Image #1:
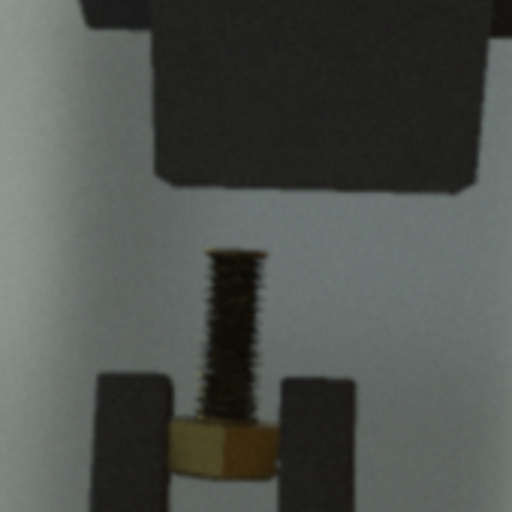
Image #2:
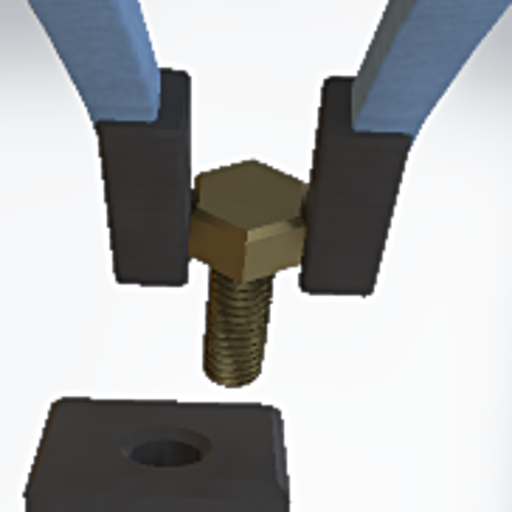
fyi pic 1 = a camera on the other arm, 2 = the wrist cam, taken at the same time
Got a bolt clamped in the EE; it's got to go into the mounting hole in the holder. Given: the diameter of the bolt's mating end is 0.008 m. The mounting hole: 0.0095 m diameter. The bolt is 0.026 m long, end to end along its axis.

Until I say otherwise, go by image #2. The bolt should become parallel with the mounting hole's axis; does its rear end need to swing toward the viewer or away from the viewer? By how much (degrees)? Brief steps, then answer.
If it were straight, the bolt would be seen about 68° from end-on
It's seen about 45° from end-on
Its rear end leans 68 - 45 = 23° toward the viewer, so its tip points away from the viewer
Answer: 23° away
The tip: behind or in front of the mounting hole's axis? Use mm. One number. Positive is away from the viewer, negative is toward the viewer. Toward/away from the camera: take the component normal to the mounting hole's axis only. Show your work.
Image #2: tip at (231, 367), mounting hole at (166, 445)
Image #1: tip at (236, 250), mounting hole at (309, 166)
Let g be the gap along the axis, d the offset away from image #2's camera, and s the offset to the right in image #2
s ≈ 8.1 mm
In image #2 it looks 10.0 mm out along the axis: 0.9 g + 0.43 d - 0.01 s = 10.0
In image #1 it looks 9.8 mm out along the axis: 0.96 g - 0.29 d = 9.8
Solving: g = 10.6 mm, d = 1.3 mm
Answer: 1.3
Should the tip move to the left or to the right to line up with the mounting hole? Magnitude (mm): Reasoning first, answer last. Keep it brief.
Tip at (231, 367), mounting hole at (166, 445)
Gap along the axis ≈ 10.6 mm
Pushed straight in, it lands at (228, 443)
Its miss has a component of 62.0 px to the right
Scale that way ≈ 7.64 px/mm
Offset = 62.0 / 7.64 = 8.1 mm
Answer: 8.1 mm left
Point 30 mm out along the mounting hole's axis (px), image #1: (301, 405)
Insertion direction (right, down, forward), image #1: [0.01, -0.90, -0.43]
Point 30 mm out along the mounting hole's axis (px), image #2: (170, 213)
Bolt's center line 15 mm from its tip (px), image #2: (241, 275)
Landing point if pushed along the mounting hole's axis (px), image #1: (237, 161)
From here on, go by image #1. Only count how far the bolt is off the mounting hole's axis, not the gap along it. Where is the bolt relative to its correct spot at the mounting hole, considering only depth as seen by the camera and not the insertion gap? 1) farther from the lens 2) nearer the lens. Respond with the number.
1
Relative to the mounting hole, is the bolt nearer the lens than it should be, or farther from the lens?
Farther
